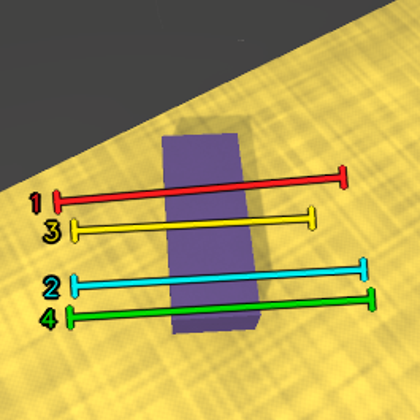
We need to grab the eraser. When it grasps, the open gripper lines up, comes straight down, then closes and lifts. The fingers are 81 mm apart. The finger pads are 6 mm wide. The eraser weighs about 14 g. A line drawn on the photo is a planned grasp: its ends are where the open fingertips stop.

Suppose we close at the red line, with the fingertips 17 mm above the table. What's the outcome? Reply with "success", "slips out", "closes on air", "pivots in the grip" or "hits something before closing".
closes on air
